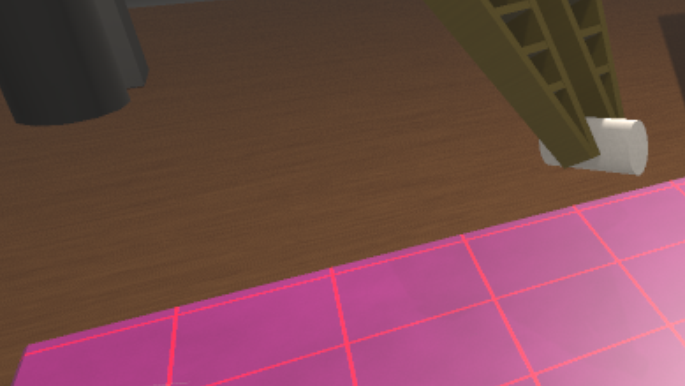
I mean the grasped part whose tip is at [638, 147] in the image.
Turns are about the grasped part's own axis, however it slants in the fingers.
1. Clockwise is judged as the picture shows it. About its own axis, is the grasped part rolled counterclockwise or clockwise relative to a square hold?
Clockwise
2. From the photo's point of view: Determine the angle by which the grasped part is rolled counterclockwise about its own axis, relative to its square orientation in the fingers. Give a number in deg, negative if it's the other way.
-15.4
